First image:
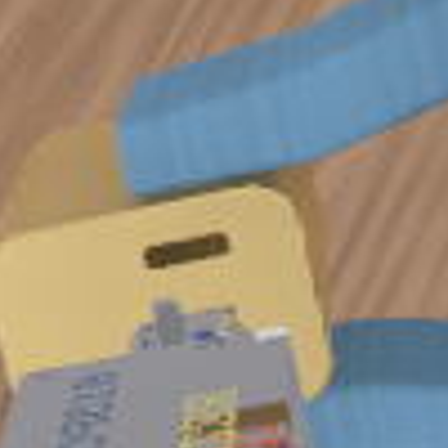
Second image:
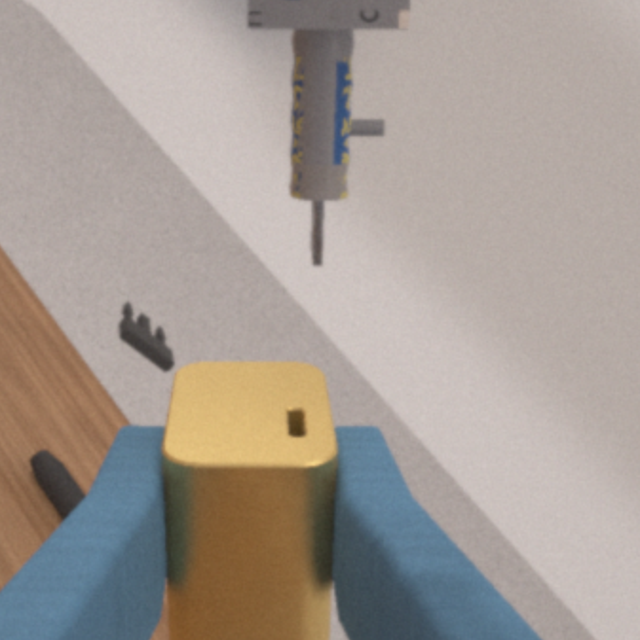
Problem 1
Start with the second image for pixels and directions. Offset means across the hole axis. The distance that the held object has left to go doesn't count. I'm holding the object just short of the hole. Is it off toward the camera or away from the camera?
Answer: It's off toward the camera.
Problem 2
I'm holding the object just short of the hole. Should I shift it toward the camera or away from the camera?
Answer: I should shift it away from the camera.
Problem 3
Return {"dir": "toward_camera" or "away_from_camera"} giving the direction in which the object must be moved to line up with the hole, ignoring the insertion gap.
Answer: {"dir": "away_from_camera"}
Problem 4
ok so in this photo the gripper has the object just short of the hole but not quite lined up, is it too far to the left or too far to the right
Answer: too far to the right
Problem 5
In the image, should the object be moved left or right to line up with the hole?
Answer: Left
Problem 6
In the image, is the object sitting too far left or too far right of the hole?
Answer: Right
